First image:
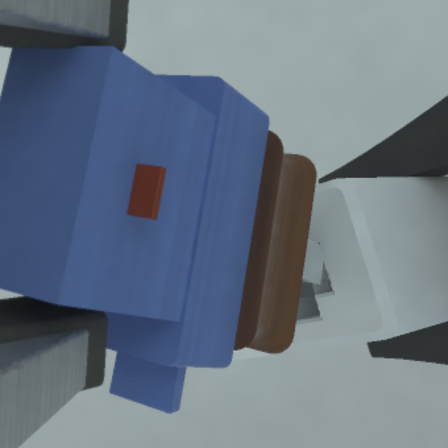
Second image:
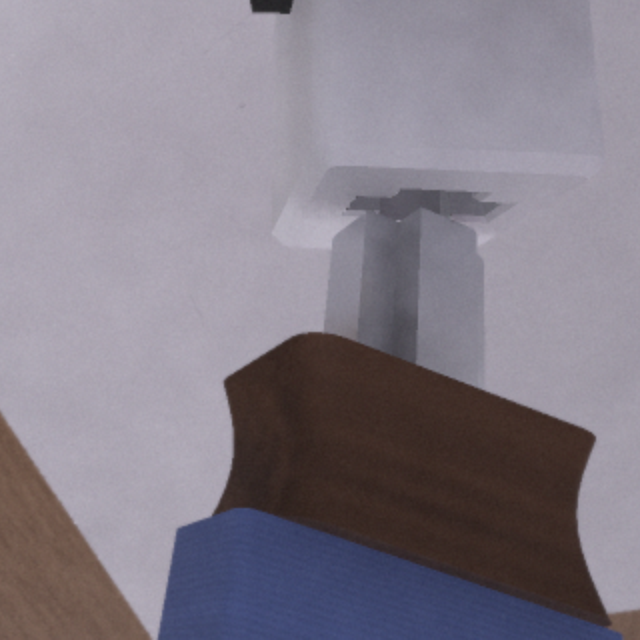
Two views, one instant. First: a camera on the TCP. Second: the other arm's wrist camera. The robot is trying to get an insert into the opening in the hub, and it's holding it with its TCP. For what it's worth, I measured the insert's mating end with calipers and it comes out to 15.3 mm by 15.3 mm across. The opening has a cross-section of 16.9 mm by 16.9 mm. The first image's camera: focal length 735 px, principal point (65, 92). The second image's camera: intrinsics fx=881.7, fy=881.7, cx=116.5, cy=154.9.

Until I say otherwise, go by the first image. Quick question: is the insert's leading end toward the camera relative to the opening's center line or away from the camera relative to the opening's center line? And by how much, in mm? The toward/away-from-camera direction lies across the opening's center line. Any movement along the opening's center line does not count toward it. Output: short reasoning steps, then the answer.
The first image: tip at (284, 259), opening at (288, 277)
The second image: tip at (407, 244), opening at (424, 209)
Let g be the gap along the axis, d the offset away from the first image's camera, and s the offset downward in the first image
s ≈ -3.5 mm
In the first image it looks -0.1 mm out along the axis: 0.58 g + 0.82 d + 0.02 s = -0.1
In the second image it looks 3.9 mm out along the axis: 0.97 g + 0.23 d + 0.08 s = 3.9
Solving: g = 5.2 mm, d = -3.7 mm
=> toward, 3.7 mm
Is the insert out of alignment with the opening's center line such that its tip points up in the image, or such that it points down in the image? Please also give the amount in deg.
down, 9 degrees
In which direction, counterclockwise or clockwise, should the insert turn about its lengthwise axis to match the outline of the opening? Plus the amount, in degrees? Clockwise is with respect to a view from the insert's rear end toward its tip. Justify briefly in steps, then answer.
Across its tip, its midline runs from (278, 297) to (289, 222)
Matched to the opening, that would run from (292, 297) to (276, 222)
So it's rolled about 21° clockwise
=> counterclockwise, 21 degrees
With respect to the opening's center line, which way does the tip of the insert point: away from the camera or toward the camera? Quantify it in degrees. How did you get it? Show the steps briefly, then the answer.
Tip at (284, 259)
50 mm back along its center line: (164, 213)
If it were straight, that would be at (89, 285)
The difference has a component of 71.0 px toward the camera
At about 4.72 px/mm, that's 71.0 / 4.72 = 15.0 mm
Its rear end leans asin(15.0 / 50) = 17° that way, so its tip points away from the camera
=> away, 17 degrees
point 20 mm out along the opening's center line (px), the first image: (224, 287)
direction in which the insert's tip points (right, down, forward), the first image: [0.57, 0.30, 0.77]
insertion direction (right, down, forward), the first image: [0.78, 0.06, 0.63]
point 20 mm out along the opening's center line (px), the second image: (431, 379)
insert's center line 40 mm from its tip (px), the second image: (390, 621)
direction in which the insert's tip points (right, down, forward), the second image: [0.22, -0.80, 0.56]
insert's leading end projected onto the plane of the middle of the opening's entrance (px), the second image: (405, 200)
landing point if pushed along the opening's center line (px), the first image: (299, 257)
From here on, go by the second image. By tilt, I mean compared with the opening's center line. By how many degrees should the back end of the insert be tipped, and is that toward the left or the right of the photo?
3°, toward the right.
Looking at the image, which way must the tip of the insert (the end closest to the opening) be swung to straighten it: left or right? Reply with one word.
left
